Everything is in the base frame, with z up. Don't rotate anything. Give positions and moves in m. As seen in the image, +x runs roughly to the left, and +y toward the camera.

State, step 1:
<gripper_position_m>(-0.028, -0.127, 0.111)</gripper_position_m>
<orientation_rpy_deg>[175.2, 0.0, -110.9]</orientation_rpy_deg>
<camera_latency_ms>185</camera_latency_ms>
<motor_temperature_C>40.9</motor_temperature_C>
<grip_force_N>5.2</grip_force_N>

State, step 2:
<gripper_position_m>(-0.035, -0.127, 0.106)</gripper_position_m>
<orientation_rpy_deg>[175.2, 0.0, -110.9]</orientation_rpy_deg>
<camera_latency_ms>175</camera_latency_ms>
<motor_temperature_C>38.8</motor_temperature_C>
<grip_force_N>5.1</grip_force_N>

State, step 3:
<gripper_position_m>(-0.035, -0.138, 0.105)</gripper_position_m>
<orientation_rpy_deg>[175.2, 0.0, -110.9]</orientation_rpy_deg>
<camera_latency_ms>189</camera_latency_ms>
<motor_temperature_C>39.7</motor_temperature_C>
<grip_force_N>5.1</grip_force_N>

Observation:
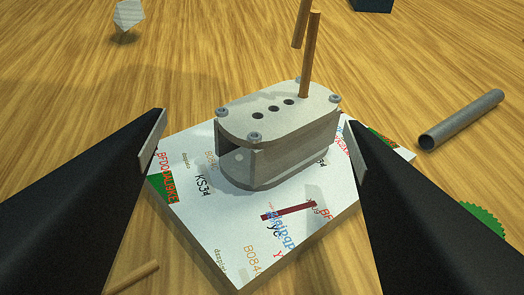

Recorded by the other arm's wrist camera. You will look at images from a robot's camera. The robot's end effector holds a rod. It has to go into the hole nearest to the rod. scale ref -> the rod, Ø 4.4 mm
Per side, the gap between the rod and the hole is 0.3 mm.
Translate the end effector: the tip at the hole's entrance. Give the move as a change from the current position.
(0.001, 0.003, -0.025)
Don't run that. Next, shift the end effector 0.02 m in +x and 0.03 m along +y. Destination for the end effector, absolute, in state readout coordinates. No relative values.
(-0.015, -0.108, 0.105)
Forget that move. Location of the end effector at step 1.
(-0.028, -0.127, 0.111)
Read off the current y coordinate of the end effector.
-0.138
